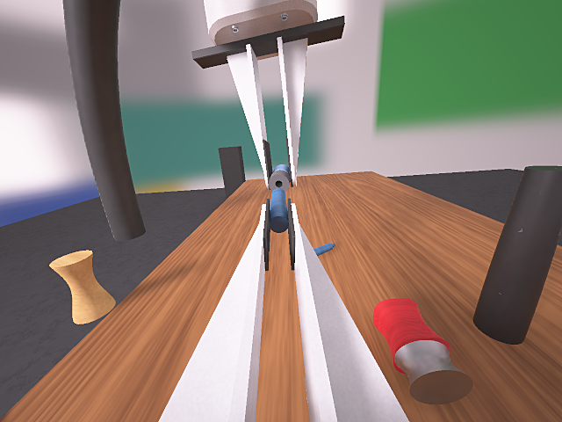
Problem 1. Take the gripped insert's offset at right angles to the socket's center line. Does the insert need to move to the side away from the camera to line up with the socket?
No
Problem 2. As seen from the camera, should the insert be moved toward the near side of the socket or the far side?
near
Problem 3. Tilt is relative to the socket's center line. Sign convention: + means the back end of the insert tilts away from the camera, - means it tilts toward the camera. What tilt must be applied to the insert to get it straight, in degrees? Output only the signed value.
+5.9
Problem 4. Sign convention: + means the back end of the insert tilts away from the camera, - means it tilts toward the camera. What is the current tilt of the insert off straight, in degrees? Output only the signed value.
-5.9
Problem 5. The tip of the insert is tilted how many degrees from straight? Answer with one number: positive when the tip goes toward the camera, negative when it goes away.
-5.9°
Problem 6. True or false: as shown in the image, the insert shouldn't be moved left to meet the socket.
False
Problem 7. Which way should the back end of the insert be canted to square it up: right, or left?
It should be canted left.
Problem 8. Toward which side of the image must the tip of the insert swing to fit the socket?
Right
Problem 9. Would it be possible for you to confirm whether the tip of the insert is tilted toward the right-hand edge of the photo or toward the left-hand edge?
It is tilted toward the left-hand edge.
